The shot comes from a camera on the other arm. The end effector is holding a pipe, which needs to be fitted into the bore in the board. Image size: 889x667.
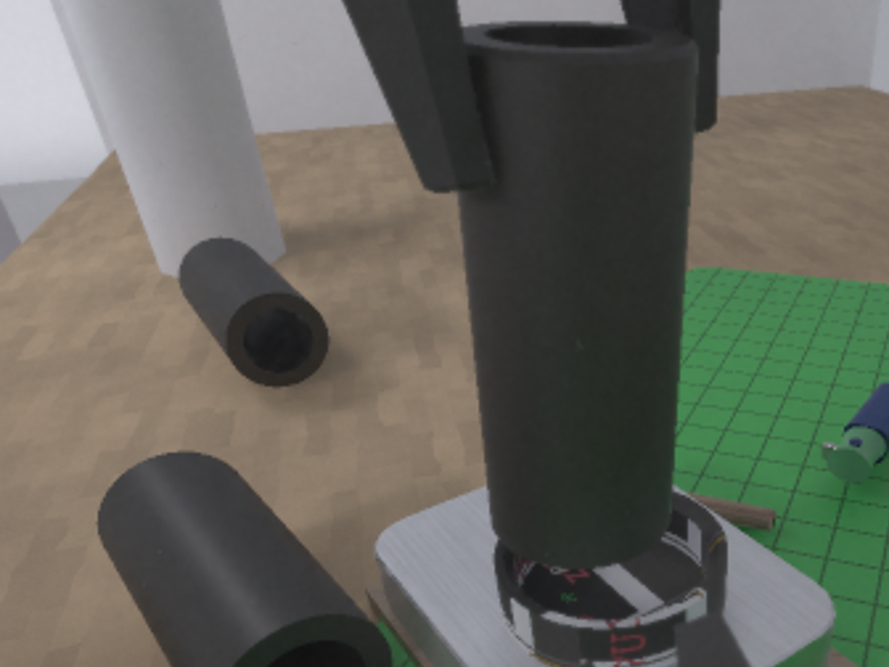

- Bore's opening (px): (611, 546)
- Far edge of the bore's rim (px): (605, 491)
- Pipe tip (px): (581, 510)
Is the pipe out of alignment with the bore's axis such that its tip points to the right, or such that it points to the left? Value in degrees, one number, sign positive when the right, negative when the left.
-3
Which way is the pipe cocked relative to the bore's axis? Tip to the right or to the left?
Left
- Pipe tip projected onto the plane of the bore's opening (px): (584, 549)
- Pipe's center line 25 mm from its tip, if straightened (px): (572, 409)
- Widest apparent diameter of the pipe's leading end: 180 px
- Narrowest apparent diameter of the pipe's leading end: 107 px
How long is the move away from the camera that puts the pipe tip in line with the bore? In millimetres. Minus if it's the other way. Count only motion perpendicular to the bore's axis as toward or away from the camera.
0.2
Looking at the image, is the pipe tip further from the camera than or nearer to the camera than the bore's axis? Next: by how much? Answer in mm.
0.2 mm nearer
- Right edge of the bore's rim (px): (708, 539)
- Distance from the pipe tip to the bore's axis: 6.0 mm
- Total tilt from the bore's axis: 3 degrees
